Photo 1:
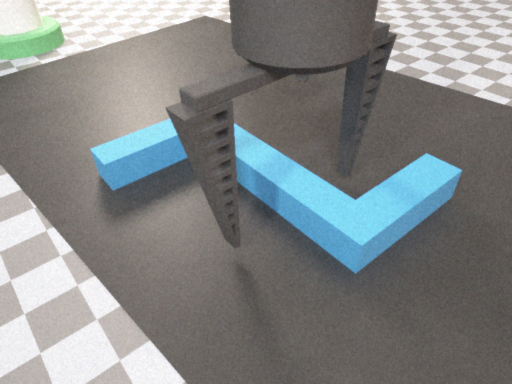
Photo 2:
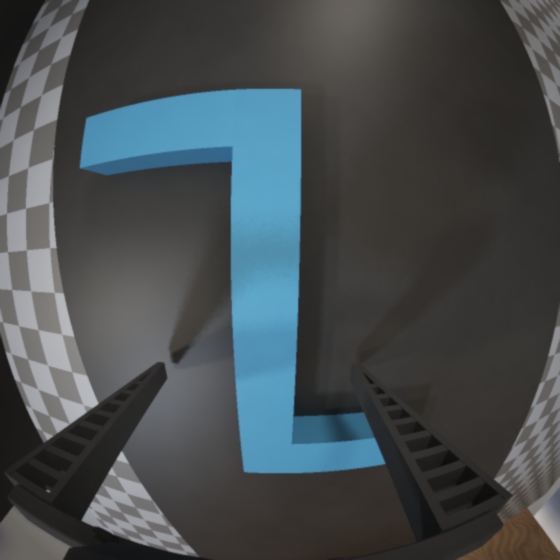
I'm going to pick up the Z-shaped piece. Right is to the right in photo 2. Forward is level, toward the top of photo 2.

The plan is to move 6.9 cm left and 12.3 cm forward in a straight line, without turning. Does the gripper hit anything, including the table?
Yes
